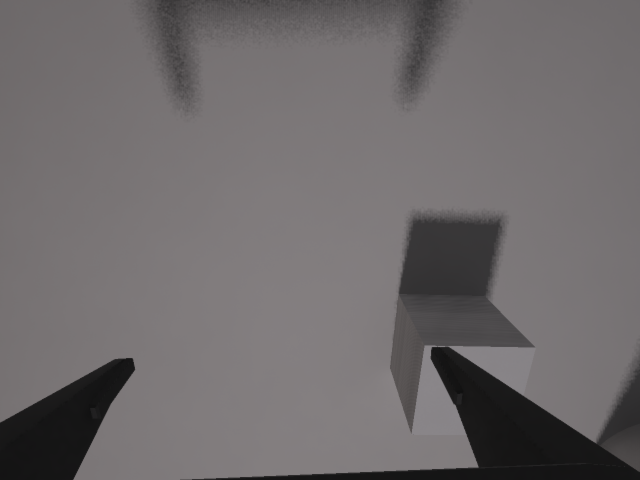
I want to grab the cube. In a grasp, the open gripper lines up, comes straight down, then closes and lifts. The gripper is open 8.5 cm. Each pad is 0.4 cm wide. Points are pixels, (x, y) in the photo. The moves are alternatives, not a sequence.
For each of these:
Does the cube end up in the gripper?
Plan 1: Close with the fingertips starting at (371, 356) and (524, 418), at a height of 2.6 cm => Yes
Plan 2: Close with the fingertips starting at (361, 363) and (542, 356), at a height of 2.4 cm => Yes
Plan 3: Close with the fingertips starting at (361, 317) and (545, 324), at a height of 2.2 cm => Yes
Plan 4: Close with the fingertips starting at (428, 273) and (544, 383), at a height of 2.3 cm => No
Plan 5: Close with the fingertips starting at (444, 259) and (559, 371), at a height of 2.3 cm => No
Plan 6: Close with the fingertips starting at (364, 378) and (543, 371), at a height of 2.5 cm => Yes
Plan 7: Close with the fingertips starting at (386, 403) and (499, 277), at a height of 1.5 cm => Yes
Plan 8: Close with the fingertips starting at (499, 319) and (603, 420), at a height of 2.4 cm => No
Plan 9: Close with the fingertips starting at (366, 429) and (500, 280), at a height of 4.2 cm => No
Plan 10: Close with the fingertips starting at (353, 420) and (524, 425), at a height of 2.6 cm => No
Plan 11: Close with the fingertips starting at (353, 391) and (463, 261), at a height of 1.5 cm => No
